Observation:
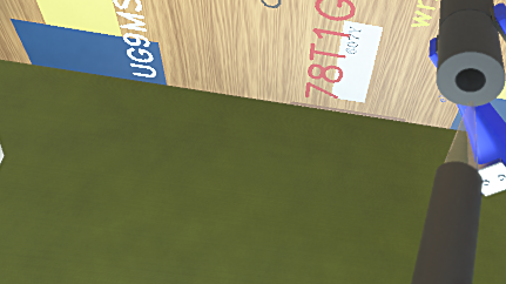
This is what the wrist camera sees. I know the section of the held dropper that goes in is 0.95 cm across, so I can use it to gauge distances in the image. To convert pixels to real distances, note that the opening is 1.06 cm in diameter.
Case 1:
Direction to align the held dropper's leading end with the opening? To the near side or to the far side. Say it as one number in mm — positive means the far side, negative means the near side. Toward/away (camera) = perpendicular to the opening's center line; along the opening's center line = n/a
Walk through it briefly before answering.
Tip at (471, 103), opening at (470, 80)
Gap along the axis ≈ 18.7 mm
Pushed straight in, it lands at (469, 67)
Its miss has a component of 13.4 px to the near side
Scale that way ≈ 2.32 px/mm
Offset = 13.4 / 2.32 = 5.8 mm
=> 5.8
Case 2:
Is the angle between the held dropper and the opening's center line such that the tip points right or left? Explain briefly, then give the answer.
Tip at (471, 103)
50 mm back along its center line: (446, 254)
If it were straight, that would be at (479, 257)
The difference has a component of 32.8 px left
At about 4.74 px/mm, that's 32.8 / 4.74 = 6.9 mm
Its back end leans asin(6.9 / 50) = 8° that way, so its tip points right
=> right
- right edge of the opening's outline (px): (486, 79)
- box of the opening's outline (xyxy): [455, 68, 485, 92]
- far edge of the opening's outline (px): (471, 92)
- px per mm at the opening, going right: 2.9
